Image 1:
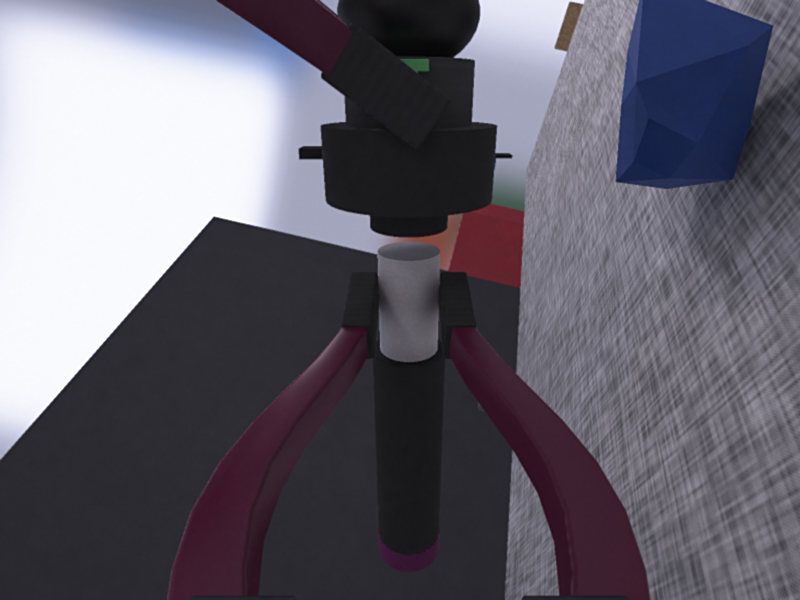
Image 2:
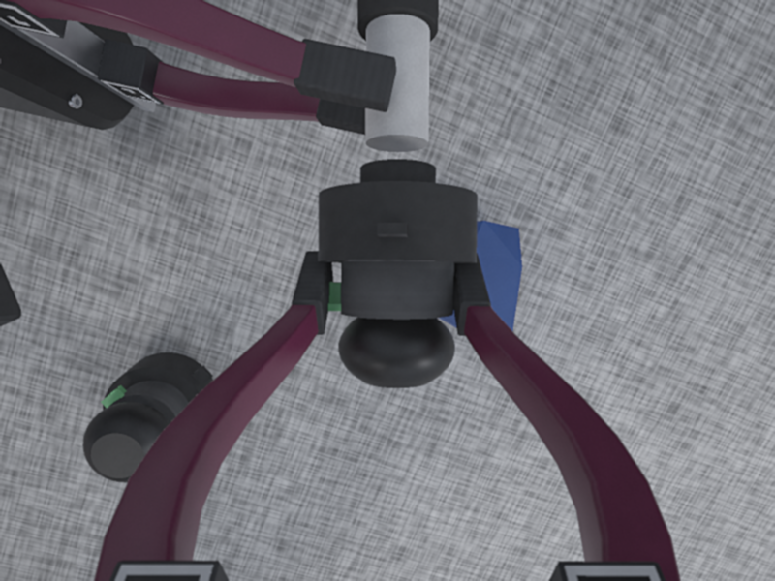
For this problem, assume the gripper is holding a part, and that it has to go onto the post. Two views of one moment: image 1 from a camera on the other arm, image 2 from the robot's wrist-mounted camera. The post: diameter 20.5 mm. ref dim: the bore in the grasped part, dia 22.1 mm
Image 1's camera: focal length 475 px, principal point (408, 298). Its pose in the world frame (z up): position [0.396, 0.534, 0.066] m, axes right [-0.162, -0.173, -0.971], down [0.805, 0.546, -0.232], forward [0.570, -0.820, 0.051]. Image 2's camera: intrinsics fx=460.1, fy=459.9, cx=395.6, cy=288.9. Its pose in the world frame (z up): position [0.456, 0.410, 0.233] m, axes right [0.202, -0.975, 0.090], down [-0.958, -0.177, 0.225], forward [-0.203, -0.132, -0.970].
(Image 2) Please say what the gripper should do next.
It's lined up and straight, so guide it straight on.
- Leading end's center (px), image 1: (408, 227)
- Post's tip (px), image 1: (408, 250)
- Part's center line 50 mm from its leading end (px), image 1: (408, 51)
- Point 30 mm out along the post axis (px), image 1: (408, 155)
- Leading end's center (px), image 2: (398, 168)
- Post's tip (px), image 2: (397, 143)
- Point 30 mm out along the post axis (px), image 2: (396, 236)
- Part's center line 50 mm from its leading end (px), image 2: (396, 320)
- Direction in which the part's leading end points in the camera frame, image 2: [0.01, -1.00, -0.03]
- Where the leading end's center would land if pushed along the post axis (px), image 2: (398, 143)
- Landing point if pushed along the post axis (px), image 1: (408, 250)
